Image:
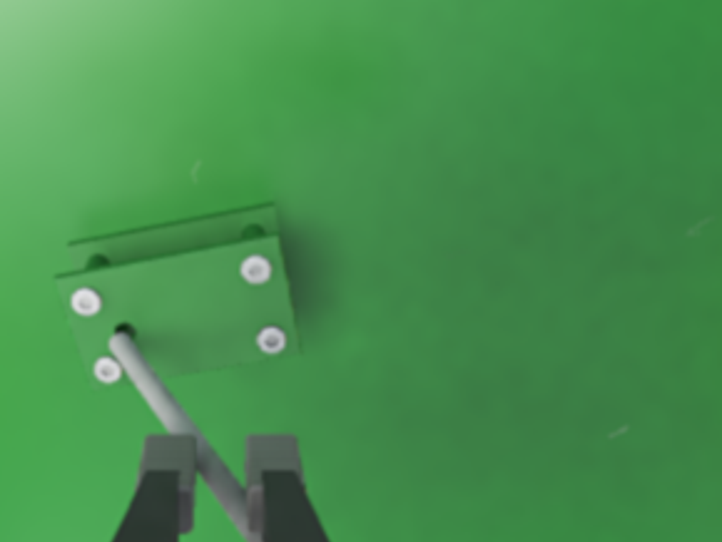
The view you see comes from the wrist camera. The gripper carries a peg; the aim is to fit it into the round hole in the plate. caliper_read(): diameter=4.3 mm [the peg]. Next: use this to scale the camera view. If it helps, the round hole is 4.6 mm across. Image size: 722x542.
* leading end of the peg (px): (119, 342)
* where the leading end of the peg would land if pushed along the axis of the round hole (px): (120, 337)
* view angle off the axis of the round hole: 31.5 deg
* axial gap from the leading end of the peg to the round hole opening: 2.0 mm

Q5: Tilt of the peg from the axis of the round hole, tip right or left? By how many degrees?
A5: left, 26.0 deg

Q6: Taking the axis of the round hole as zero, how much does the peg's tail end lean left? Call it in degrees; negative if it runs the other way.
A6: -26.0

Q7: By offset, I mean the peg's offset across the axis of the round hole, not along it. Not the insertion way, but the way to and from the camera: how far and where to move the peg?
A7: 1.4 mm closer to the camera

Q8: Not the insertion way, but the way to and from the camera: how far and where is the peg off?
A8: 1.4 mm too far from the camera
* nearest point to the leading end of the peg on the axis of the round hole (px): (124, 337)
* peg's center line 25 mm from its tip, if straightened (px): (102, 418)
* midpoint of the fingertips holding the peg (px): (220, 454)
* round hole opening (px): (125, 332)
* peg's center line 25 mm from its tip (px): (168, 409)
